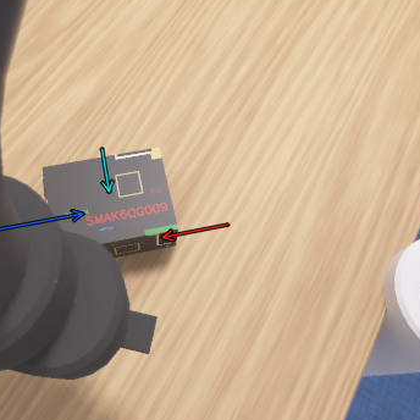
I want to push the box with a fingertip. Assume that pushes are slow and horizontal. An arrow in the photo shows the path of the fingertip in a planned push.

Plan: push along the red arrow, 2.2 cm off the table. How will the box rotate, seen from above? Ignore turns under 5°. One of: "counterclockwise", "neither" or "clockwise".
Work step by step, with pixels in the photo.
The push goes from (227, 224) to (162, 237).
In the photo, it goes mostly left.
The center of mass is at (110, 207).
The push's line passes below the center of mass.
Pushing left, below the center of mass, turns it clockwise.
Answer: clockwise
